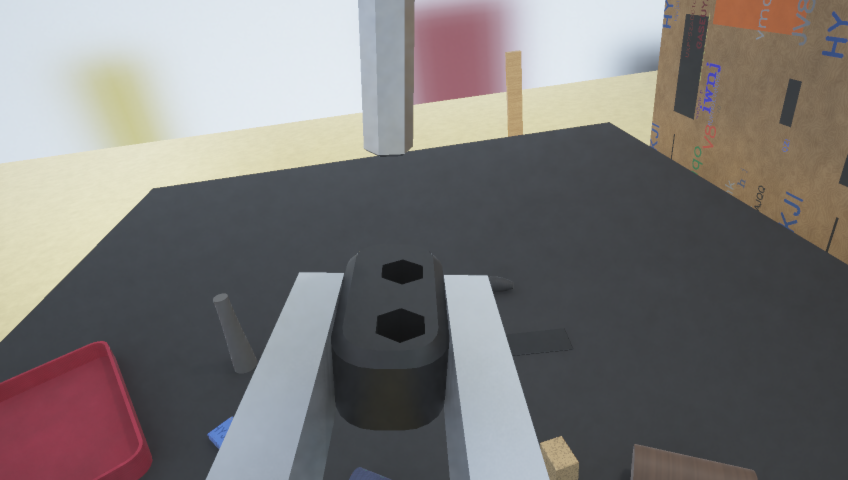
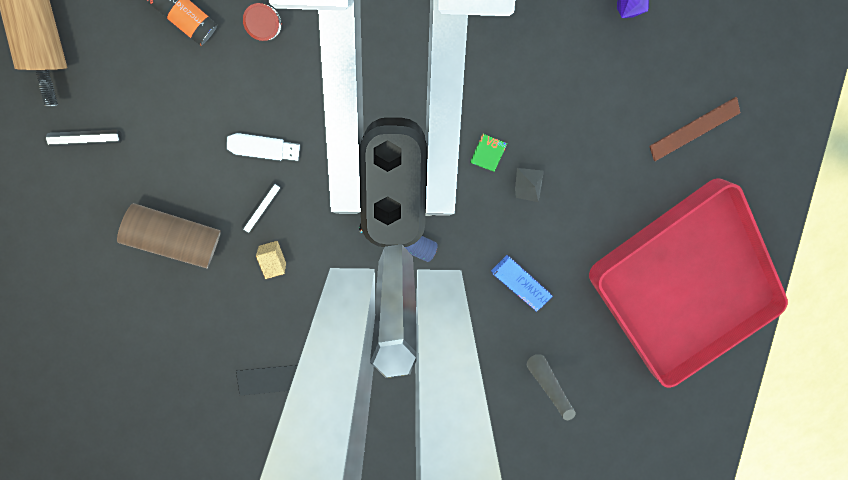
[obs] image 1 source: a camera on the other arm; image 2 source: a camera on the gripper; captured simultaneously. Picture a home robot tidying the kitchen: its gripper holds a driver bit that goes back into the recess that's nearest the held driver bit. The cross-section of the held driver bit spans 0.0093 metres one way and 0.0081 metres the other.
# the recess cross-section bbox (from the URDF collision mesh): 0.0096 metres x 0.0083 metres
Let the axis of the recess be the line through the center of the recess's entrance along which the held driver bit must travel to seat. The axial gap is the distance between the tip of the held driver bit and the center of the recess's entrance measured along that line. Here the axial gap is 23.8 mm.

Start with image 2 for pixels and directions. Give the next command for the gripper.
Twist the driver bit 20° counterclockwise, as seen from its rear end. Shift the driver bit 0.33 cm left and 0.46 cm to the near side. Then push it straight in.
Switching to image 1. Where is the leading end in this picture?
(388, 150)
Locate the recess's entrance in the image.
(402, 271)
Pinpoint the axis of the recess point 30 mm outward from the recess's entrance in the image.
(404, 124)
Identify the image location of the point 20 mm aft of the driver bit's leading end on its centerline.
(387, 36)
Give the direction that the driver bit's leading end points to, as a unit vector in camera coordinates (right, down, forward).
[-0.02, 0.88, 0.48]
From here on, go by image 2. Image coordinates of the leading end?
(395, 258)
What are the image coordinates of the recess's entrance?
(387, 211)
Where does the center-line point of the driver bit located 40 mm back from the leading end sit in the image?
(394, 344)
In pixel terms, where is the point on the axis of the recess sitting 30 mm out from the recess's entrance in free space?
(383, 251)
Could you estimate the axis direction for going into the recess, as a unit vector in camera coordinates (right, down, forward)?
[-0.04, -0.40, 0.92]
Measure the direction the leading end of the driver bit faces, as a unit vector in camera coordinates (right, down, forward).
[-0.05, -0.39, 0.92]
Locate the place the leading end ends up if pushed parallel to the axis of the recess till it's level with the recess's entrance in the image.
(397, 225)
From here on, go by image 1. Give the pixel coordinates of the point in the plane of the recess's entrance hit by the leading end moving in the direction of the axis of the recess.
(388, 259)
